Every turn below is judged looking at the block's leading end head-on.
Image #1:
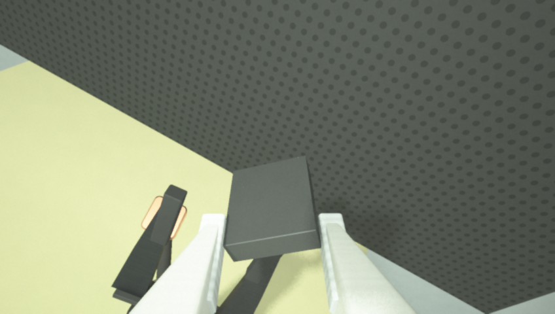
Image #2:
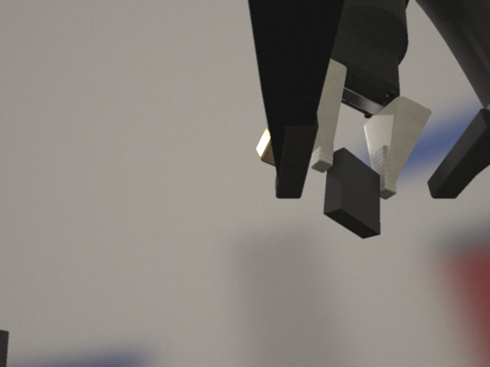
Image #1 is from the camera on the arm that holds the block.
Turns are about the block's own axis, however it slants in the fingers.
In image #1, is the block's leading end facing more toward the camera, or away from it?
Away

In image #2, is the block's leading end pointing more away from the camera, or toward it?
Toward

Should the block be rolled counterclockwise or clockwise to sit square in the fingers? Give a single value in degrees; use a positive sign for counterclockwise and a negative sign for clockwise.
16
